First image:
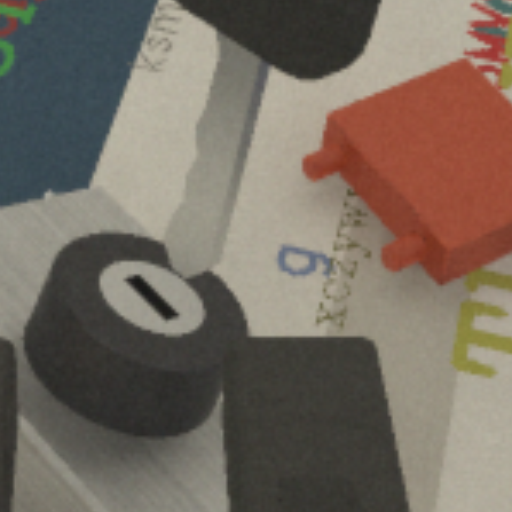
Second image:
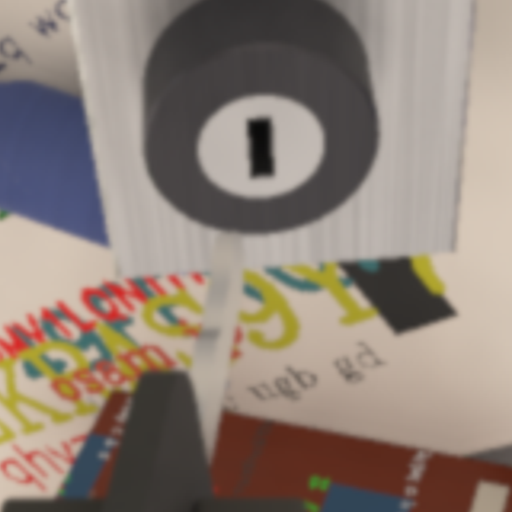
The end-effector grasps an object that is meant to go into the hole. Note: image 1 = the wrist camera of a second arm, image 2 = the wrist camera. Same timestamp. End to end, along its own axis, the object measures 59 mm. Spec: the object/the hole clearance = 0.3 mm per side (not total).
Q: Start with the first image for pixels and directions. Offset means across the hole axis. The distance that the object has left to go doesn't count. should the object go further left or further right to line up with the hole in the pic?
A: further left

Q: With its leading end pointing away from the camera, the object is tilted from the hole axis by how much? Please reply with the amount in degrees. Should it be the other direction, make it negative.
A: 5

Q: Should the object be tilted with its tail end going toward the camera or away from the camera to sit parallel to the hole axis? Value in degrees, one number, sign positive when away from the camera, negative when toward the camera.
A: 5

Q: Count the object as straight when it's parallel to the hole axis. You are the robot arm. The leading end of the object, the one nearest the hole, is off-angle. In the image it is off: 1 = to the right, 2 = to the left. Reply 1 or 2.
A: 1

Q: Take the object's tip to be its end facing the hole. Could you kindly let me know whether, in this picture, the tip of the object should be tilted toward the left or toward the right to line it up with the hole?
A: The tip should be tilted toward the left.

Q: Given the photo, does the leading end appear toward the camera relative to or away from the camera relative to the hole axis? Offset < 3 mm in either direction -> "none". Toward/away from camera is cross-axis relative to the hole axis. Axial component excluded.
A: Toward

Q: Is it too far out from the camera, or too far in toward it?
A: Too far in toward the camera, 5.6 mm.

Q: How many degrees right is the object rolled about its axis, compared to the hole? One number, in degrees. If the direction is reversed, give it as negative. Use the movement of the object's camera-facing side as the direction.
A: 3
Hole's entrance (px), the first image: x=152, y=297
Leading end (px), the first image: x=185, y=270
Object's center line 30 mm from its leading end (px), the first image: x=239, y=48
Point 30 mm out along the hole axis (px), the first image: x=247, y=95
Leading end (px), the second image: x=233, y=242
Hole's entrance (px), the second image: x=260, y=147
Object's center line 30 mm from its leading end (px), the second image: x=192, y=442
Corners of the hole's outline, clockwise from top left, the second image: x=245, y=118, x=272, y=115, x=275, y=176, x=250, y=178
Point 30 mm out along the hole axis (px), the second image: x=277, y=351
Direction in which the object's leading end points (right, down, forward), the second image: [0.16, -0.69, 0.70]
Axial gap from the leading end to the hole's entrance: 9.2 mm
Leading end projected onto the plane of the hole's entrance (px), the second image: x=229, y=185
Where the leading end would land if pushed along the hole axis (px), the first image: x=157, y=329
